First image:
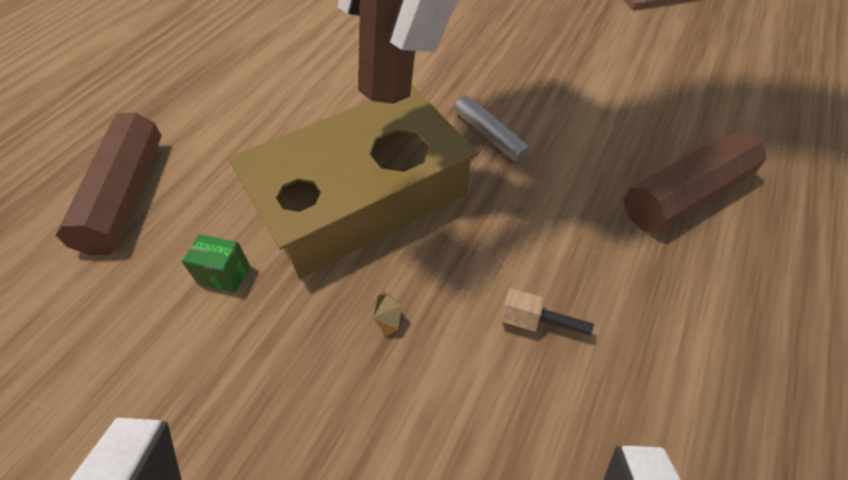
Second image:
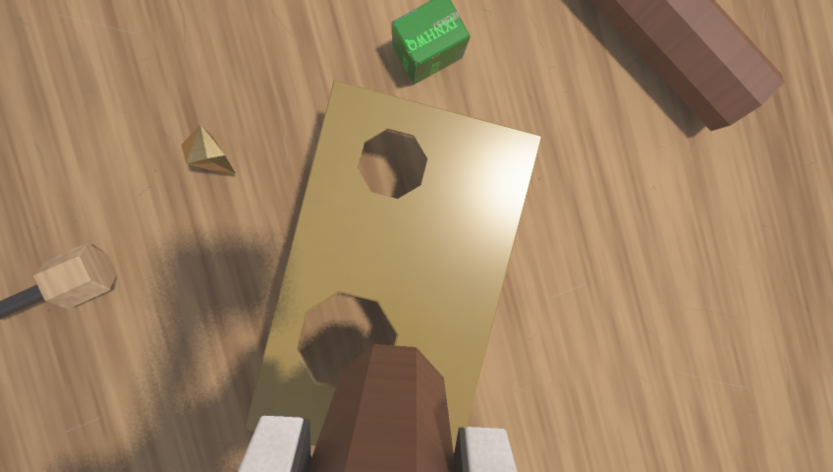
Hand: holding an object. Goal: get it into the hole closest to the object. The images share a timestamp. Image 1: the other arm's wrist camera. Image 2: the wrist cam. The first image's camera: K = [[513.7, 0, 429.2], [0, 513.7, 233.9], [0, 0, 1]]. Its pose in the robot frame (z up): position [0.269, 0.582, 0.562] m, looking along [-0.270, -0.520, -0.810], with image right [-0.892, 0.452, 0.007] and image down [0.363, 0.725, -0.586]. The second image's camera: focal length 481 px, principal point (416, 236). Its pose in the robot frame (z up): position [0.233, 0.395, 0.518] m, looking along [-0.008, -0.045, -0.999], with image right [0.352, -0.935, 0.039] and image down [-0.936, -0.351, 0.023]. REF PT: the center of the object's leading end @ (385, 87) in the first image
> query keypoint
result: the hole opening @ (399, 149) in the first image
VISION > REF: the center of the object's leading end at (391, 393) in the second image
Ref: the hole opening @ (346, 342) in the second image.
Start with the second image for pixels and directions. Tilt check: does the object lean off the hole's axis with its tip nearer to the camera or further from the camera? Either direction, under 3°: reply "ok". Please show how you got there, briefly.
Tip at (391, 393)
30 mm back along its center line: (384, 466)
If it were straight, that would be at (389, 447)
The difference has a component of 21.0 px further from the camera
At about 5.02 px/mm, that's 21.0 / 5.02 = 4.2 mm
Its back end leans asin(4.2 / 30) = 8° that way, so its tip points nearer to the camera
Final answer: Nearer

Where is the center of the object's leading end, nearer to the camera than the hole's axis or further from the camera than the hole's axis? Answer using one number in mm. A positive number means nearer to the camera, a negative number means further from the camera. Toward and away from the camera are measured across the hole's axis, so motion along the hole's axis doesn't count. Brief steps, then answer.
The second image: tip at (391, 393), hole at (346, 342)
The first image: tip at (385, 87), hole at (399, 149)
Let g be the gap along the axis, d the offset away from the second image's camera, and s the offset to the right in the second image
s ≈ 15.7 mm
In the second image it looks 7.5 mm out along the axis: 0.26 g + 0.95 d - 0.18 s = 7.5
In the first image it looks 31.6 mm out along the axis: 0.71 g + 0.36 d + 0.6 s = 31.6
Solving: g = 29.9 mm, d = 2.7 mm
Final answer: -2.7
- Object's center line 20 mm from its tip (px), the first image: (387, 51)
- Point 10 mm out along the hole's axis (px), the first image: (398, 135)
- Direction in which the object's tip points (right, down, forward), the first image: [-0.13, 0.64, 0.76]
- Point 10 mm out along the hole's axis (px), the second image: (343, 350)
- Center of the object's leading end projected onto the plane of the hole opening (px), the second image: (392, 361)
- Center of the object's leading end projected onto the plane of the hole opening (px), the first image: (388, 130)

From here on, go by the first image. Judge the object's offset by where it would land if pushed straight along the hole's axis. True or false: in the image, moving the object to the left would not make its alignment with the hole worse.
False

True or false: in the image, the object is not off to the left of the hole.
False

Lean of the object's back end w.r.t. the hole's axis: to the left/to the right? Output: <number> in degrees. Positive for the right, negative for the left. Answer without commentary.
7

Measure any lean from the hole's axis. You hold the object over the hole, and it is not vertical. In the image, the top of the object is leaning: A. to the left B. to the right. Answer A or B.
B
